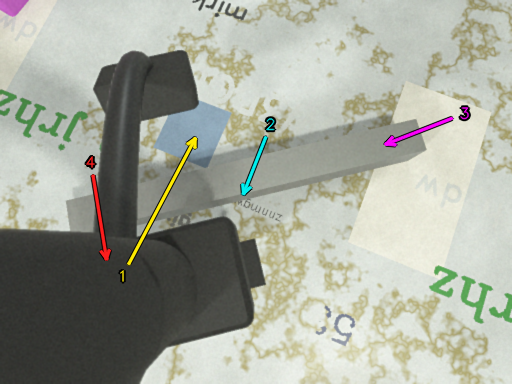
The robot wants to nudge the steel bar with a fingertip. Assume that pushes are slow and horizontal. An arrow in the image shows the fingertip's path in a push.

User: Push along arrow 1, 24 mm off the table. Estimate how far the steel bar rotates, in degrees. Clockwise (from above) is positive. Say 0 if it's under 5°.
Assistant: 27
